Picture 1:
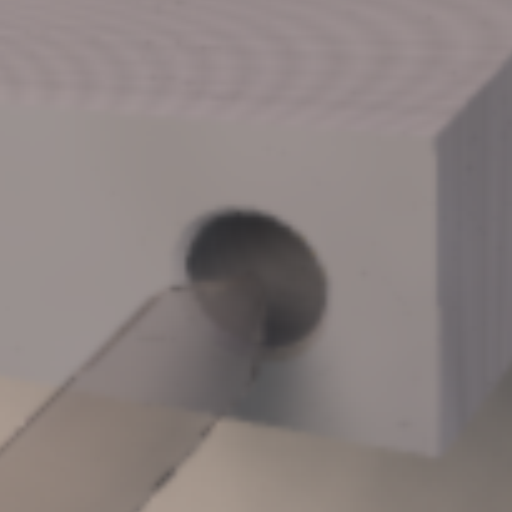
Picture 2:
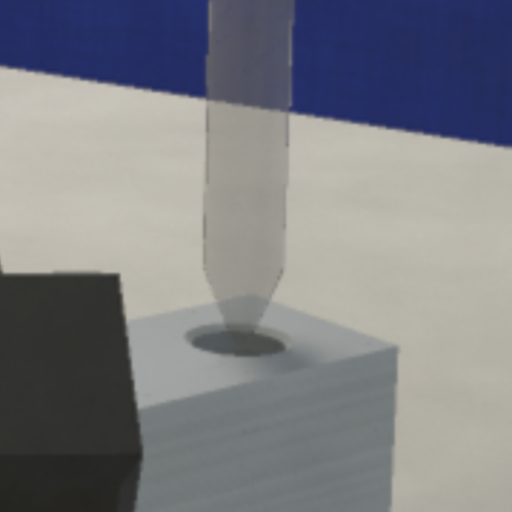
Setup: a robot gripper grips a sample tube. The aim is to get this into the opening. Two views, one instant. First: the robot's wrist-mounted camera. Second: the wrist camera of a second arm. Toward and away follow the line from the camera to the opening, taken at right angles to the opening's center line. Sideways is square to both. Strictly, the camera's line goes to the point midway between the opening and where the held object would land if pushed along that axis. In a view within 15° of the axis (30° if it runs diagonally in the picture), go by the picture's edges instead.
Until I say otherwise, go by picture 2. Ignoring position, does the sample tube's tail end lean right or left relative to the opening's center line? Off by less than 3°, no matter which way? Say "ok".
ok
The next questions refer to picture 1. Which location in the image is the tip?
(252, 288)
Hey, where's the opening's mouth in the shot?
(250, 286)
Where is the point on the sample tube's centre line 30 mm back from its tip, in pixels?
(71, 477)
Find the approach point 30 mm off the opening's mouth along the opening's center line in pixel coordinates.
(68, 475)
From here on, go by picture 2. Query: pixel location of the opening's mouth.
(238, 339)
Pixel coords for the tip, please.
(240, 338)
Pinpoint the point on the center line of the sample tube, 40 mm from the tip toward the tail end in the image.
(249, 53)
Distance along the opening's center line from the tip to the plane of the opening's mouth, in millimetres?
0.2 mm
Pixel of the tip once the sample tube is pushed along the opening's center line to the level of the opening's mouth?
(240, 339)
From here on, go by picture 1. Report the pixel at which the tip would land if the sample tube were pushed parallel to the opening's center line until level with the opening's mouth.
(253, 287)
